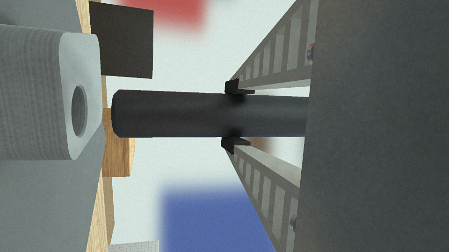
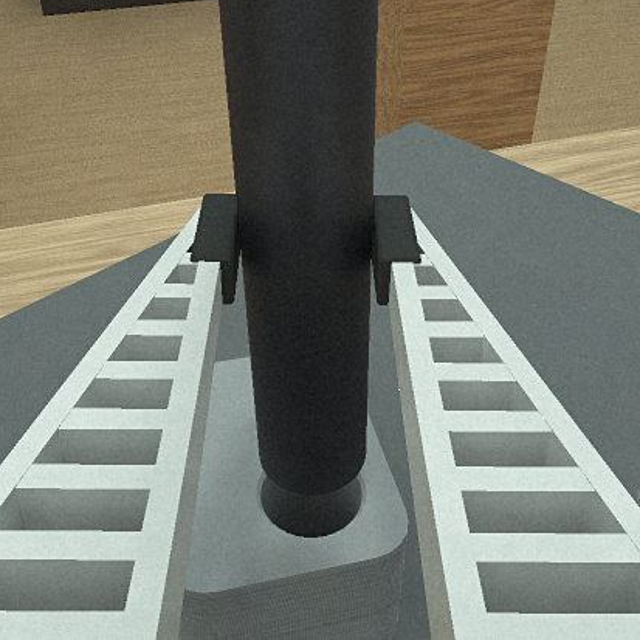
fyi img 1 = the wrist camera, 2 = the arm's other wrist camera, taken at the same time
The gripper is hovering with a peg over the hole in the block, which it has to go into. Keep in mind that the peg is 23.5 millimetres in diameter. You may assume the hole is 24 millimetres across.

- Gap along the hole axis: 16.1 mm
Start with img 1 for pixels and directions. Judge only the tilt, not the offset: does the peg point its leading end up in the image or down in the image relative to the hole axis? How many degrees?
Down, 1 deg
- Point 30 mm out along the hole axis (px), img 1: (145, 113)
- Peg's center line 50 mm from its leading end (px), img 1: (215, 115)
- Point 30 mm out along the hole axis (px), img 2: (311, 399)
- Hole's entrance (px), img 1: (80, 111)
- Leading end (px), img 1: (115, 113)
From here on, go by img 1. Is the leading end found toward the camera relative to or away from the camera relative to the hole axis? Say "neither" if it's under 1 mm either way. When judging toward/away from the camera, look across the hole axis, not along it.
Toward
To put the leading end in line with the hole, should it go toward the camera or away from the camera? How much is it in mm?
Away, 3.3 mm
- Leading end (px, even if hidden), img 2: (312, 455)
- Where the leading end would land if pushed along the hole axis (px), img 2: (312, 502)
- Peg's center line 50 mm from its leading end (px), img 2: (307, 278)
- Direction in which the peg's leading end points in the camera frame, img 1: [-0.97, 0.00, -0.23]
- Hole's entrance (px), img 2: (311, 490)
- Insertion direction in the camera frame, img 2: [0.00, 0.83, 0.55]
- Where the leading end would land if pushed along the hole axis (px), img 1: (78, 112)
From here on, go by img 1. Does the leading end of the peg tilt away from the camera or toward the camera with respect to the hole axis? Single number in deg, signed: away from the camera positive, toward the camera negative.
+2
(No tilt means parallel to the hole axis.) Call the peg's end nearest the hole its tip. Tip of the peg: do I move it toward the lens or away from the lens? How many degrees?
Toward the lens, 2°
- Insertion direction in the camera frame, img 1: [-0.97, -0.02, -0.26]
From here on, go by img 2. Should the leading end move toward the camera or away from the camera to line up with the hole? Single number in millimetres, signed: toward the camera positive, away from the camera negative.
-3.4
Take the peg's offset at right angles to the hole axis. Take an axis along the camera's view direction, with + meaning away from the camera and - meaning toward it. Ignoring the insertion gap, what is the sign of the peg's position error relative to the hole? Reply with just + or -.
-
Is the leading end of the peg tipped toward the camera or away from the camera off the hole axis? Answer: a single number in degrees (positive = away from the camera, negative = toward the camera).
+1
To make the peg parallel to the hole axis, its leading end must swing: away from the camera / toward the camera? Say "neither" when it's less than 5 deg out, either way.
neither
